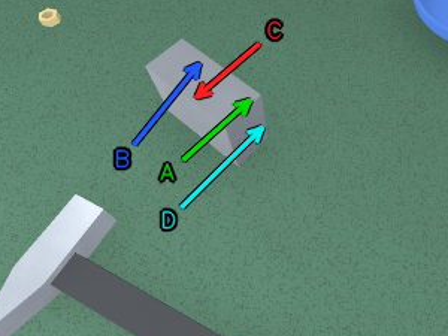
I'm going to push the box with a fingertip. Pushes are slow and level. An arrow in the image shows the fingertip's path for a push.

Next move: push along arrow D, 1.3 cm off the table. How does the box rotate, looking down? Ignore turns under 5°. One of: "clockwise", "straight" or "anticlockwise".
anticlockwise
